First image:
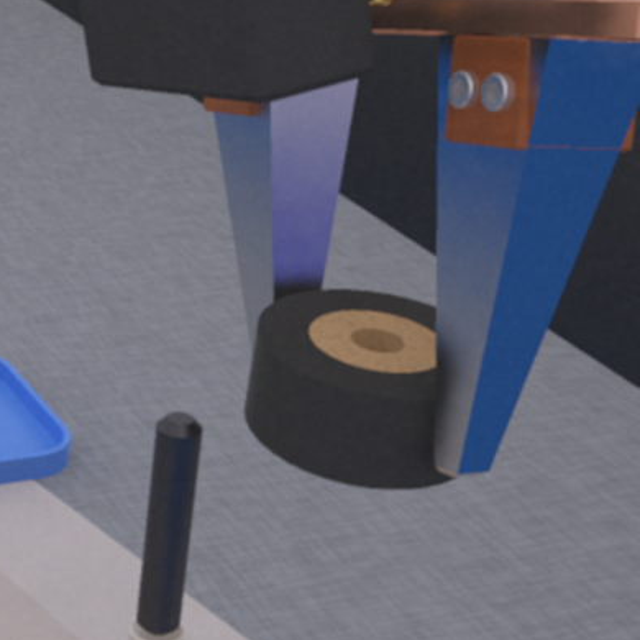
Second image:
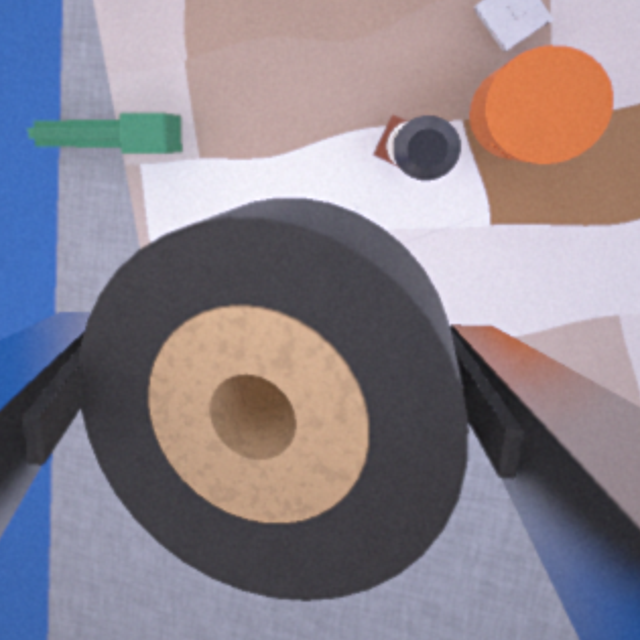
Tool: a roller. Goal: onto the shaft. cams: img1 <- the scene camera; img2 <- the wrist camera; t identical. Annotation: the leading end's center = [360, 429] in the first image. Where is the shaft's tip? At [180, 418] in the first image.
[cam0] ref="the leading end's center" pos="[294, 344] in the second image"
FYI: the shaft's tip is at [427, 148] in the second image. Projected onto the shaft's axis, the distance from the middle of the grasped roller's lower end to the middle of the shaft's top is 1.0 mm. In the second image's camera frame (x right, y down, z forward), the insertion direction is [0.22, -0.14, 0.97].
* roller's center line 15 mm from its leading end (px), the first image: [373, 359]
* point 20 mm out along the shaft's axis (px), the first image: [191, 322]
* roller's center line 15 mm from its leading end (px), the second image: [263, 397]
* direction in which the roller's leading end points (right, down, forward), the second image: [0.26, -0.14, 0.96]
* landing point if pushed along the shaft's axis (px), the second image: [296, 341]
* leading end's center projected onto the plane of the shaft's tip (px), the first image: [359, 434]
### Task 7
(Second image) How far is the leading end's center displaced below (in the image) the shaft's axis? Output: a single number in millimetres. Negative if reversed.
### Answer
+28.7
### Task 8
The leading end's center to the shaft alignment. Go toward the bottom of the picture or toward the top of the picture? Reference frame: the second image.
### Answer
up
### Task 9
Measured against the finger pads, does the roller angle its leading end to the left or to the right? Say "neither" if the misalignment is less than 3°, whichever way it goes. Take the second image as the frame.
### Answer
right
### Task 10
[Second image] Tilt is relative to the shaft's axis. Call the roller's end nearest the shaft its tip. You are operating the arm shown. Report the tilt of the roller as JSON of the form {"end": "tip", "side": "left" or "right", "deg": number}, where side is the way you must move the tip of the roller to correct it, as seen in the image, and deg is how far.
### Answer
{"end": "tip", "side": "left", "deg": 2}
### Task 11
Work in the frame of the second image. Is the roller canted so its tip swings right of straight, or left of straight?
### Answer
Right
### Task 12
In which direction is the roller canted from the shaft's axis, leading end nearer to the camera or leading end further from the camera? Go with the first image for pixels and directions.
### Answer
further
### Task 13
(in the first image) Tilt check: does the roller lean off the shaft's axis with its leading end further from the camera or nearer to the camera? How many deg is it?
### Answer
further, 2°
